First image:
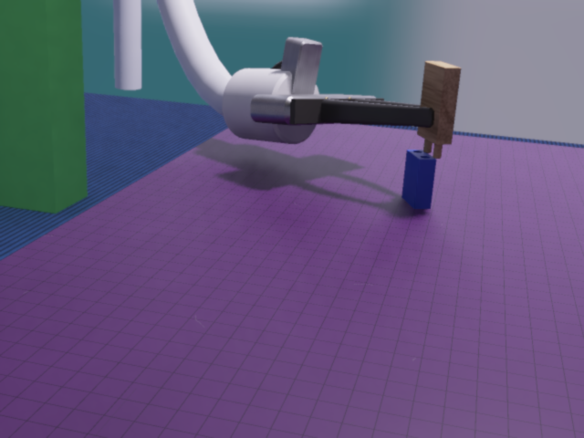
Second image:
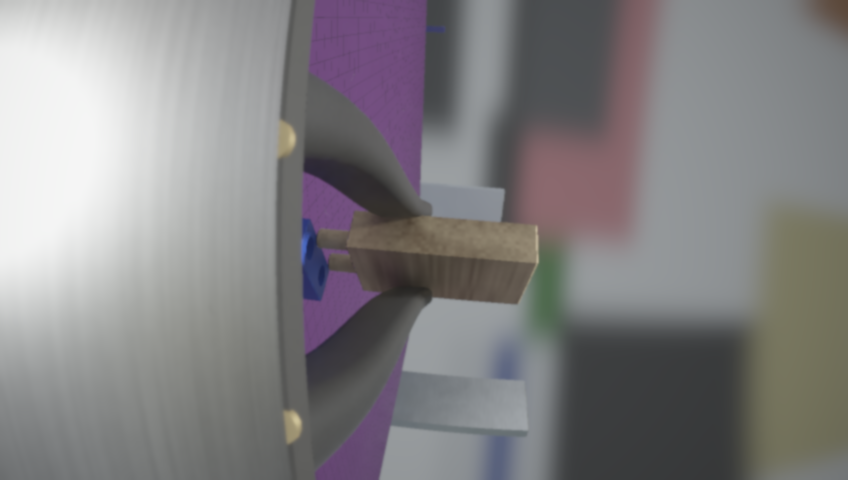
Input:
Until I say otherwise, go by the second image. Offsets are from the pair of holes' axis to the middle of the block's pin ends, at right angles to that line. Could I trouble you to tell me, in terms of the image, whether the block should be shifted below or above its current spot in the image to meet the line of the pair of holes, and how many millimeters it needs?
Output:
Below, 4.9 mm
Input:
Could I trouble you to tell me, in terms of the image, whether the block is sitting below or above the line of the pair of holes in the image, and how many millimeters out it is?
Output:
Above, 4.9 mm
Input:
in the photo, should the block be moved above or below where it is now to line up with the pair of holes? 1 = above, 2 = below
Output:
2
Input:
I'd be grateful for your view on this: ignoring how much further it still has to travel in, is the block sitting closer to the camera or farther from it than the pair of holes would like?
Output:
farther
